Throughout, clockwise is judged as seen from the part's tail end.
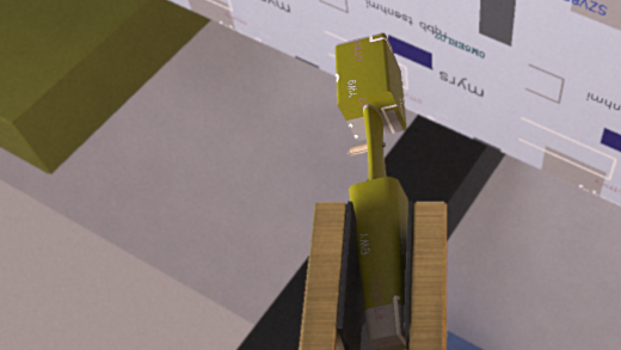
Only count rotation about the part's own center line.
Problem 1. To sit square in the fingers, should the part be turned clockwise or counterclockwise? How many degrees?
Clockwise, 12°

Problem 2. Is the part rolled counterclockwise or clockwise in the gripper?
Counterclockwise
